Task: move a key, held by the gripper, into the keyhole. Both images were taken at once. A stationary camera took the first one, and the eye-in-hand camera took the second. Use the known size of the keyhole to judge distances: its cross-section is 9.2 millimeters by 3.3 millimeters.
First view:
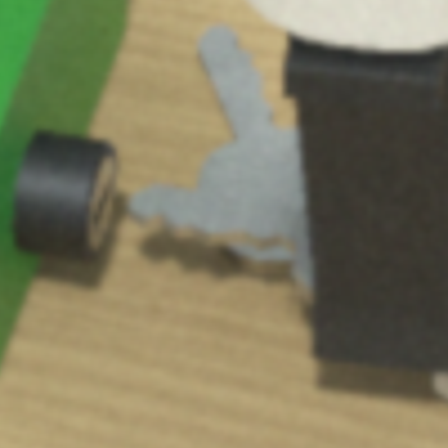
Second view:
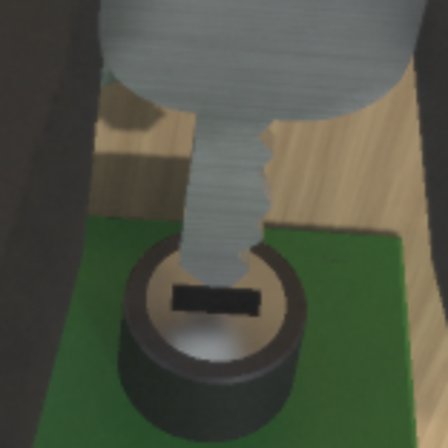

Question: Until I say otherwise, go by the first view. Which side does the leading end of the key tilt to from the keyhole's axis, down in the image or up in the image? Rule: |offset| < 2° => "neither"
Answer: neither
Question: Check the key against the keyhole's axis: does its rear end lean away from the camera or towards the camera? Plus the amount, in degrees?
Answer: 0°
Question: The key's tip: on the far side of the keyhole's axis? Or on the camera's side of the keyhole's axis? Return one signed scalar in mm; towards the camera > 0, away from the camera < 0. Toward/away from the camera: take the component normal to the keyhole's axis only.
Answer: 0.0
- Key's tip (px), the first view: (130, 206)
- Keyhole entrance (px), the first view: (102, 203)
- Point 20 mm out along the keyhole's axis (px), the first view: (230, 224)
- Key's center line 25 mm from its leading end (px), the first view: (291, 234)
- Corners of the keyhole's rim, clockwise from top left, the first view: (109, 174), (110, 189), (94, 232), (93, 217)
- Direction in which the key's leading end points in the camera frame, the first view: [-0.97, -0.17, 0.16]
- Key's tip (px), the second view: (218, 275)
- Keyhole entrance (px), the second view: (216, 300)
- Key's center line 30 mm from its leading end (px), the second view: (249, 77)
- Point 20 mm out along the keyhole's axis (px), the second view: (234, 178)
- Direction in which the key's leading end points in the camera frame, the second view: [-0.10, 0.75, 0.65]
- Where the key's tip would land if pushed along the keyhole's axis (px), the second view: (214, 301)
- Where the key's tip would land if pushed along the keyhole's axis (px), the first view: (102, 201)
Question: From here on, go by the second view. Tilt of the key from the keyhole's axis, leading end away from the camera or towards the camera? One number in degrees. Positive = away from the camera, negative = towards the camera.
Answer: 0
